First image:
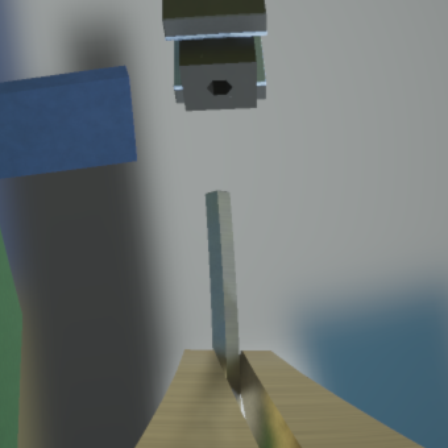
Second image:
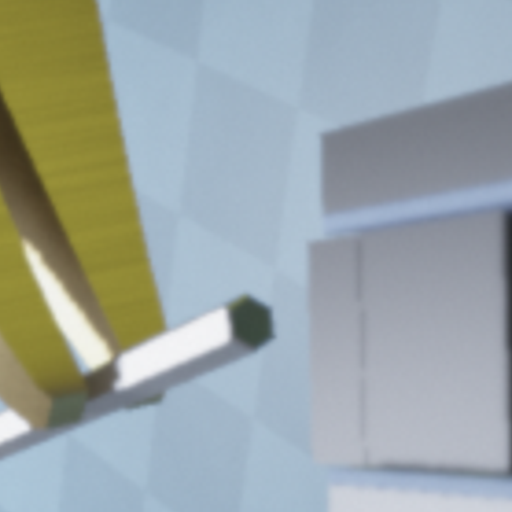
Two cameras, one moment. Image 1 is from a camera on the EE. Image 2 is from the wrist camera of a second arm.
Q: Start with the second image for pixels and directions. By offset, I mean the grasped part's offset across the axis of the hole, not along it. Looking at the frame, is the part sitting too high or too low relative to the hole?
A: Too high
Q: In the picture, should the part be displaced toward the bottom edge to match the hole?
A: Yes
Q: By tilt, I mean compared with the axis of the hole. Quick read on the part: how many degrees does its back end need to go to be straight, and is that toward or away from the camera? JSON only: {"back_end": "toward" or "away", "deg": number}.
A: {"back_end": "away", "deg": 3.5}
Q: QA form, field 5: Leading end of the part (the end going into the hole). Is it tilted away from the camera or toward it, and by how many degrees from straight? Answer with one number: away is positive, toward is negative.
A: 3.5°
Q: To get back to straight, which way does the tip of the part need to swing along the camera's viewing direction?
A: Toward the camera
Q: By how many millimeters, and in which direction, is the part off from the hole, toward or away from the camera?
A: 1 mm away from the camera
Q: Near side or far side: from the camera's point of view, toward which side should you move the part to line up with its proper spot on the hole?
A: Near side
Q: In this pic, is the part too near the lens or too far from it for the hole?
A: Too far
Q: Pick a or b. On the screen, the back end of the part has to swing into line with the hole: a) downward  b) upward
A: b
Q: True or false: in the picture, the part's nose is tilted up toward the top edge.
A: True
